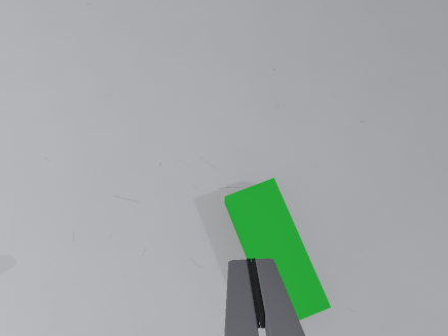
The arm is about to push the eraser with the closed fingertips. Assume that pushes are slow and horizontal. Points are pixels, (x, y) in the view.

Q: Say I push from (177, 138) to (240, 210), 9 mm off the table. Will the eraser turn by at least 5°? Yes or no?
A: No
